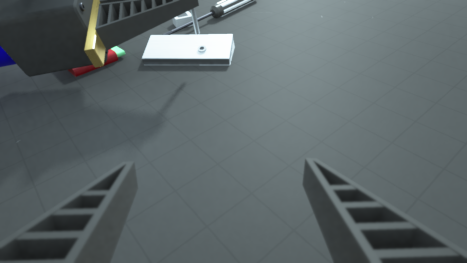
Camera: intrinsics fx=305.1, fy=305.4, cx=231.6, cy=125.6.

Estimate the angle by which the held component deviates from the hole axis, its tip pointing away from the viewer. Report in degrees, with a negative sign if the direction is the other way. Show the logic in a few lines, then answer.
If it were straight, the held component would be seen about 53° from end-on
It's seen about 56° from end-on
Its rear end leans 56 - 53 = 3° away from the viewer, so its tip points toward the viewer
=> -3
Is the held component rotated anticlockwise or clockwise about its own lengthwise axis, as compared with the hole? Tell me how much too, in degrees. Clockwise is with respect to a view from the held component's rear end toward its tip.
Unclear from this view: probably between 8° clockwise and 72° anticlockwise. A closer look or another angle would help.
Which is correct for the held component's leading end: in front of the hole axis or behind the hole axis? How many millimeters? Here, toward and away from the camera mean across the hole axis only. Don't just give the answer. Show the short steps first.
Tip at [197, 33], hole at [201, 48]
Gap along the axis ≈ 13.8 mm
Pushed straight in, it lands at [200, 47]
Its miss has a component of 0.7 px away from the viewer
Scale that way ≈ 0.81 px/mm
Offset = 0.7 / 0.81 = 0.9 mm
=> behind, 0.9 mm
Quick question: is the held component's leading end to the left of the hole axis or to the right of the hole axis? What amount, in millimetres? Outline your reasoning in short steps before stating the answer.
Tip at [197, 33], hole at [201, 48]
Gap along the axis ≈ 13.8 mm
Pushed straight in, it lands at [200, 47]
Its miss has a component of 0.9 px to the left
Scale that way ≈ 1.23 px/mm
Offset = 0.9 / 1.23 = 0.7 mm
=> left, 0.7 mm
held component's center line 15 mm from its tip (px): [194, 16]
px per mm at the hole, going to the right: 1.2
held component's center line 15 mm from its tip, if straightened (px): [194, 16]
